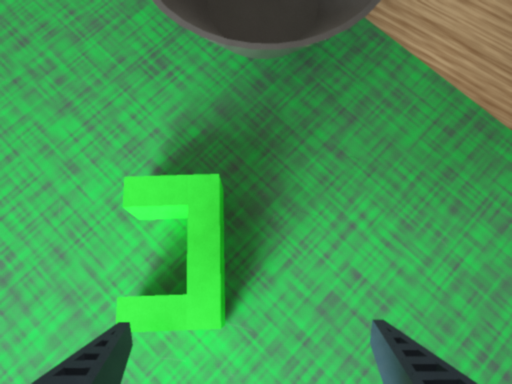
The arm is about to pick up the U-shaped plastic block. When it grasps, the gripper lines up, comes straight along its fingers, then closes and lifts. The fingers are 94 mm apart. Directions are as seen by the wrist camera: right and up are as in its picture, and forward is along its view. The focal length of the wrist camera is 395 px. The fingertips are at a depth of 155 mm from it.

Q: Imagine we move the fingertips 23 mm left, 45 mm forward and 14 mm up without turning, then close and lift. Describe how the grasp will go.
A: It's held firmly, and lifts cleanly.

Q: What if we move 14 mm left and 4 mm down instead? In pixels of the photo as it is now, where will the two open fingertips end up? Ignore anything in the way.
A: [95, 342] and [335, 340]

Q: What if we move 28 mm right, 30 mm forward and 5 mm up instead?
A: [211, 299] and [412, 297]

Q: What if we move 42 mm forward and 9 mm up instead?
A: [158, 284] and [347, 283]

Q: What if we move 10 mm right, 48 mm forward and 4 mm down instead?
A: [181, 308] and [363, 306]
